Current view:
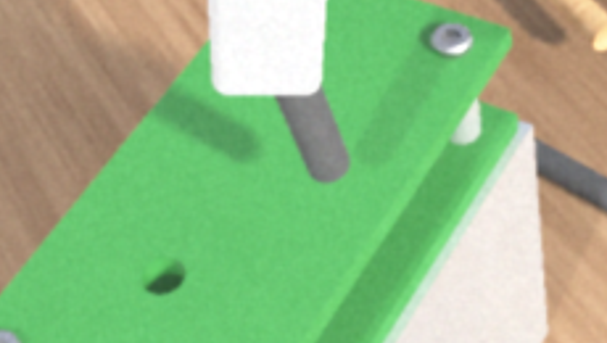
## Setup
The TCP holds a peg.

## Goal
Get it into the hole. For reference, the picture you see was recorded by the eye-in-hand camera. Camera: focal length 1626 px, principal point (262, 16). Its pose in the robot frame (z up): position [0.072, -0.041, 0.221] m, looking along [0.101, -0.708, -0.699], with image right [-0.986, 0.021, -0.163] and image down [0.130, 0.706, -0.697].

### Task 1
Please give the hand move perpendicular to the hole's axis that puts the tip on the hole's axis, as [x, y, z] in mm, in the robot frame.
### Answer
[20.9, 6.1, 0.0]
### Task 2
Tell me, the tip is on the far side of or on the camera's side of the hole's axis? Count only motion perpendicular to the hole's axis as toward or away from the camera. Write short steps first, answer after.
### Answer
Tip at (329, 165), hole at (163, 275)
Gap along the axis ≈ 8.7 mm
Pushed straight in, it lands at (339, 212)
Its miss has a component of 12.4 px away from the camera
Scale that way ≈ 6.82 px/mm
Offset = 12.4 / 6.82 = 1.8 mm
Answer: far side
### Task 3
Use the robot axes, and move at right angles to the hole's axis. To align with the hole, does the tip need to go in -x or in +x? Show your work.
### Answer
Move right ≈ -21.7 mm, along [-0.98, -0.20, 0.00]
Move away from the camera ≈ -1.8 mm, along [0.20, -0.98, 0.00]
x: -21.7 × -0.98 + -1.8 × 0.2 = 20.9 mm
Answer: +x
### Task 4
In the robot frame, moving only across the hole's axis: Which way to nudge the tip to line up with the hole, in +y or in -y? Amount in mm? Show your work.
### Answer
Move right ≈ -21.7 mm, along [-0.98, -0.20, 0.00]
Move away from the camera ≈ -1.8 mm, along [0.20, -0.98, 0.00]
y: -21.7 × -0.2 + -1.8 × -0.98 = 6.1 mm
Answer: +y, 6.1 mm
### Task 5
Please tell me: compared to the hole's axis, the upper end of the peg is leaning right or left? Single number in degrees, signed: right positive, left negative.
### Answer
-6
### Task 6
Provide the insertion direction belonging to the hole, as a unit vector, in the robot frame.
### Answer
[0.00, 0.00, -1.00]
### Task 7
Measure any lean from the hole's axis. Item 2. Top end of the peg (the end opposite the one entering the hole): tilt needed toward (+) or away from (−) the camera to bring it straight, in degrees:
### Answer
-9°
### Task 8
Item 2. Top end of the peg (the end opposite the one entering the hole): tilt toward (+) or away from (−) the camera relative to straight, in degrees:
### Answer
9°
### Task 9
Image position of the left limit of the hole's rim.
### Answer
(141, 282)
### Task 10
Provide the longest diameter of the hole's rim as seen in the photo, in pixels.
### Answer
46 px
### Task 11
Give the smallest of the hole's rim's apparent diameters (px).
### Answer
36 px
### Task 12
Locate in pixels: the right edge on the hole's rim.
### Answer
(185, 269)
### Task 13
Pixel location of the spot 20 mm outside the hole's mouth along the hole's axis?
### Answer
(124, 166)
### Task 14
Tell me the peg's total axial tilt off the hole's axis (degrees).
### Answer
11 deg
